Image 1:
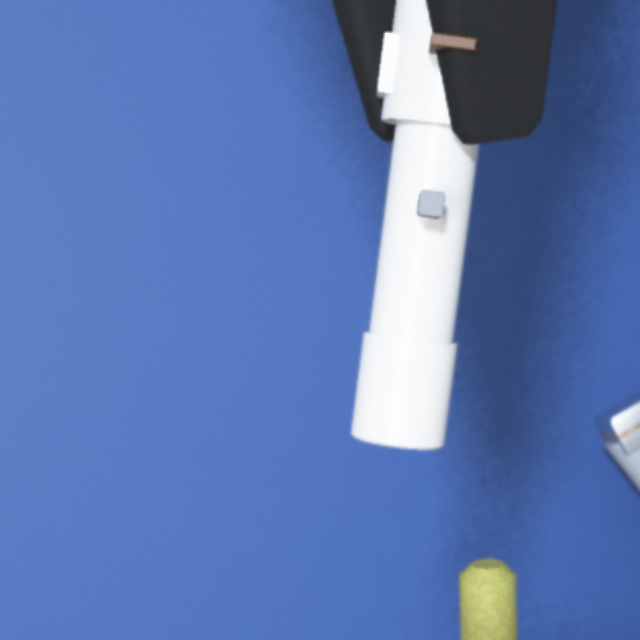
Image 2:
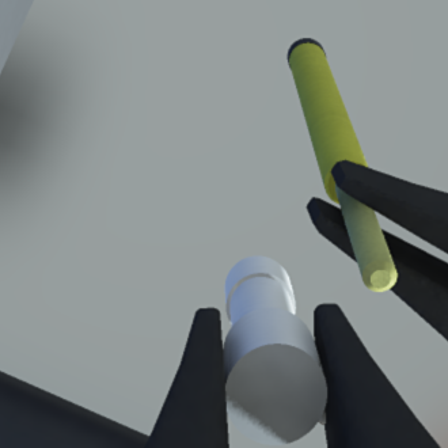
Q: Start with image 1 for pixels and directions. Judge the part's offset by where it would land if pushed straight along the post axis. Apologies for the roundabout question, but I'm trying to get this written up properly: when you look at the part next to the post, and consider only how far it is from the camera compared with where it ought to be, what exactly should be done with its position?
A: Move it closer to the camera
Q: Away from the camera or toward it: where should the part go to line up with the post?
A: Toward it
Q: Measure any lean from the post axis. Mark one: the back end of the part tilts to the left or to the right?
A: right
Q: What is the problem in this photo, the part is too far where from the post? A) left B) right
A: A
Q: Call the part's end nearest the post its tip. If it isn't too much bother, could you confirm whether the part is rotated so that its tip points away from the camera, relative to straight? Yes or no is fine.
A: No
